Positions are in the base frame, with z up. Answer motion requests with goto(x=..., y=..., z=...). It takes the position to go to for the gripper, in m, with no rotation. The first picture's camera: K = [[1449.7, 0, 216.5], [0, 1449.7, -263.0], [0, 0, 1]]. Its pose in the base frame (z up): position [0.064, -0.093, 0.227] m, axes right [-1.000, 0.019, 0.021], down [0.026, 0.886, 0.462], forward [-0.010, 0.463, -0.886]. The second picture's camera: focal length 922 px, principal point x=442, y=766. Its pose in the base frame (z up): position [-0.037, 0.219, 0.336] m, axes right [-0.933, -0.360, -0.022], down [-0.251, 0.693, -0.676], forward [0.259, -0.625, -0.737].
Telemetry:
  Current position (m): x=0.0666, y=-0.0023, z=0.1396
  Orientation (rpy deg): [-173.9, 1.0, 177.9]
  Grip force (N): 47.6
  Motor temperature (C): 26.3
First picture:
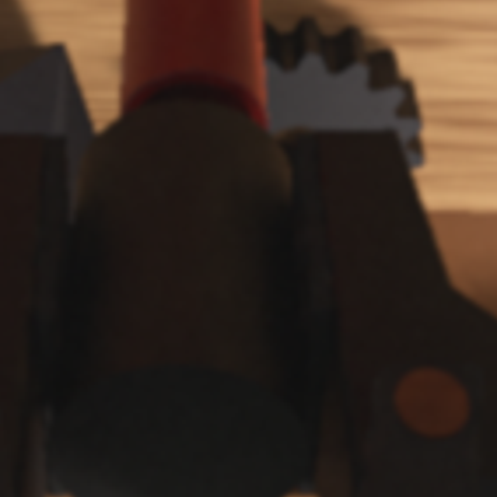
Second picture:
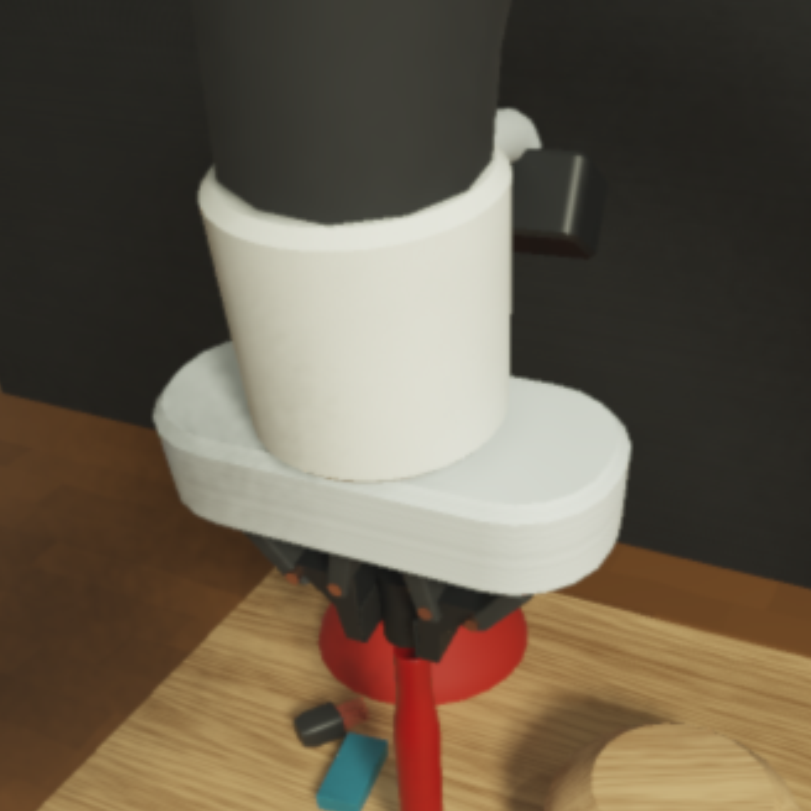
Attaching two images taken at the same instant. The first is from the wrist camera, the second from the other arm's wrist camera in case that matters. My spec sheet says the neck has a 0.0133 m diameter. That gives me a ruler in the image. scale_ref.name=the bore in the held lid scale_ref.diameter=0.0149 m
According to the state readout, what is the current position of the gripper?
x=0.0666, y=-0.0023, z=0.1396
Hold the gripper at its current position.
goto(x=0.0666, y=-0.0023, z=0.1396)
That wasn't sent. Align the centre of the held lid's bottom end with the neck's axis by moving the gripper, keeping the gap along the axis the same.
goto(x=0.0659, y=-0.0016, z=0.1396)
